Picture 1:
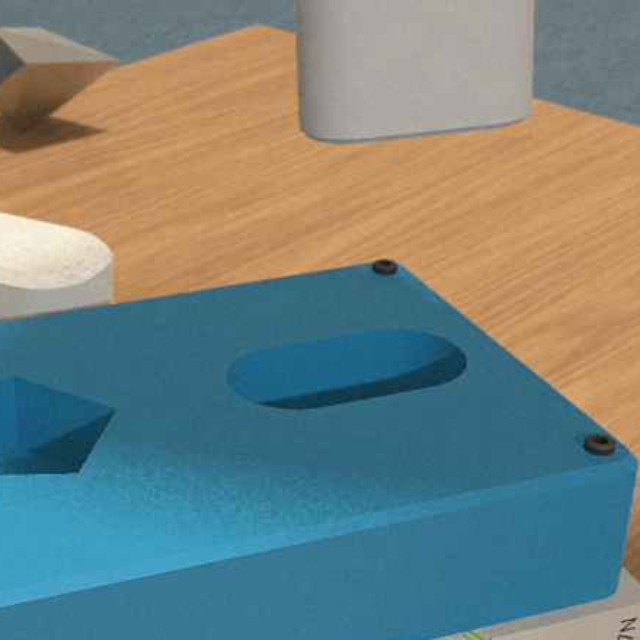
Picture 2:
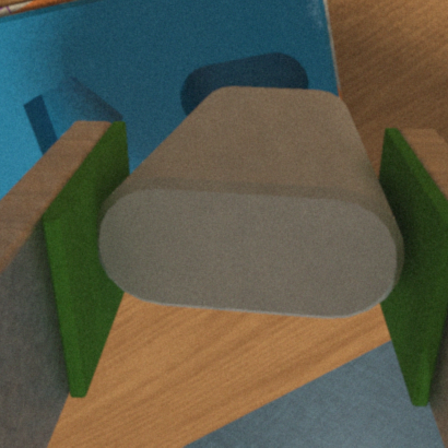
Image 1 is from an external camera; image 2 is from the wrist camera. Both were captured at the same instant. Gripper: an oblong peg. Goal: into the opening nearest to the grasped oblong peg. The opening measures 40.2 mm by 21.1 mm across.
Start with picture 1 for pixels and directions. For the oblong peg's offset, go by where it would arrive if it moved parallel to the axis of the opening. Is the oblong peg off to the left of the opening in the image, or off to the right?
It's off to the right.
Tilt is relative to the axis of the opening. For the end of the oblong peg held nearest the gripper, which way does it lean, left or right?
left
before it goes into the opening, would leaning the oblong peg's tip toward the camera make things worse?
yes
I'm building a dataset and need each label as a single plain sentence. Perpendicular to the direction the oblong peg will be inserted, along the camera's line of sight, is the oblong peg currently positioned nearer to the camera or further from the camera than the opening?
It is positioned further from the camera.
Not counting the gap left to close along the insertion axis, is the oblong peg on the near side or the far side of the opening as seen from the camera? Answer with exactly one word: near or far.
far
